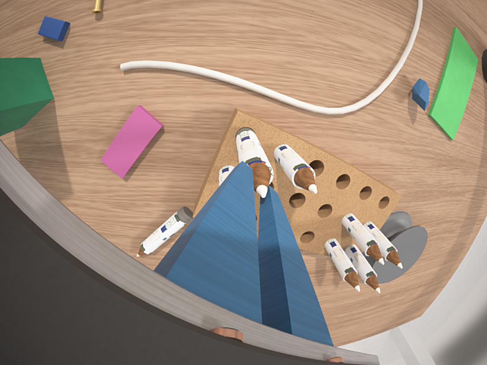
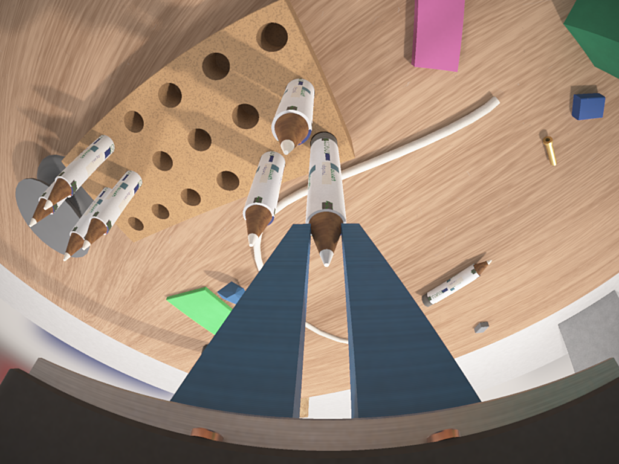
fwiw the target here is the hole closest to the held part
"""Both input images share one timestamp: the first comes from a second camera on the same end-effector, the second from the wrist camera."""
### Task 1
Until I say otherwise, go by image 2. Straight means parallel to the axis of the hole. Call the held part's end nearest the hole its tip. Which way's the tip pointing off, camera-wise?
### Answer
Away from the camera.
